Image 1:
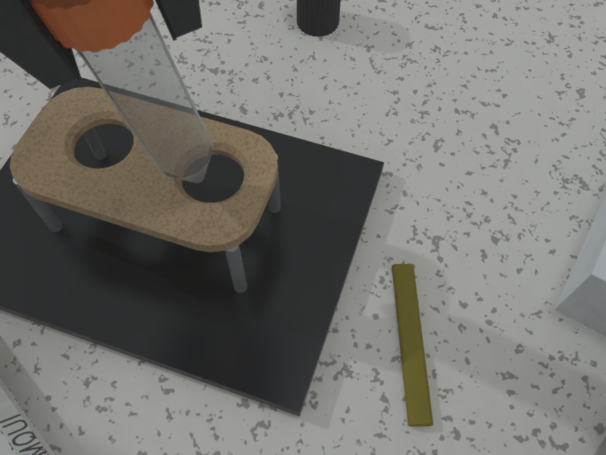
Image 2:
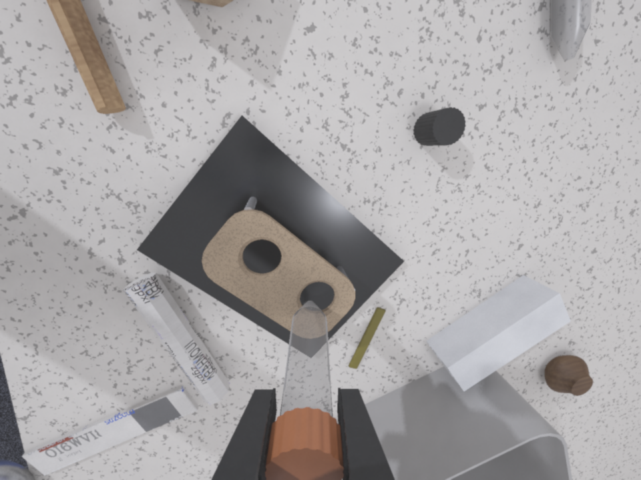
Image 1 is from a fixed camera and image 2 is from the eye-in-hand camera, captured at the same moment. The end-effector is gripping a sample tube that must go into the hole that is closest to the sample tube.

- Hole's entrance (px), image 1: [211, 172]
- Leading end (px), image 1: [197, 177]
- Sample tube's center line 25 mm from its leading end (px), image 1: [174, 137]
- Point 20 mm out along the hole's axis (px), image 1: [203, 136]
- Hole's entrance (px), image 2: [318, 299]
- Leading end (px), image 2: [310, 303]
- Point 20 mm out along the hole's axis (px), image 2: [323, 318]
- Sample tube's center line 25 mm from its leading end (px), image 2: [309, 331]
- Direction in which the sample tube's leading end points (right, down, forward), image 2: [-0.02, -0.35, 0.94]
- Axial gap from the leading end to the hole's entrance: 2.1 mm
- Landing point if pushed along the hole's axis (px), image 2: [309, 302]
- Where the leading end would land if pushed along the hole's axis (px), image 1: [198, 180]
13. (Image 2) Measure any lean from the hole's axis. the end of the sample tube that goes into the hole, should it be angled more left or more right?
left
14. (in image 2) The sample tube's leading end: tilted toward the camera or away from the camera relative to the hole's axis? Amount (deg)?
0°
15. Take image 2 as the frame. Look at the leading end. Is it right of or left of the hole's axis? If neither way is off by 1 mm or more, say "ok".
Left
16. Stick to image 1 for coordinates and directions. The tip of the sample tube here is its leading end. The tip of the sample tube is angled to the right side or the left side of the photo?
It is angled to the right side.
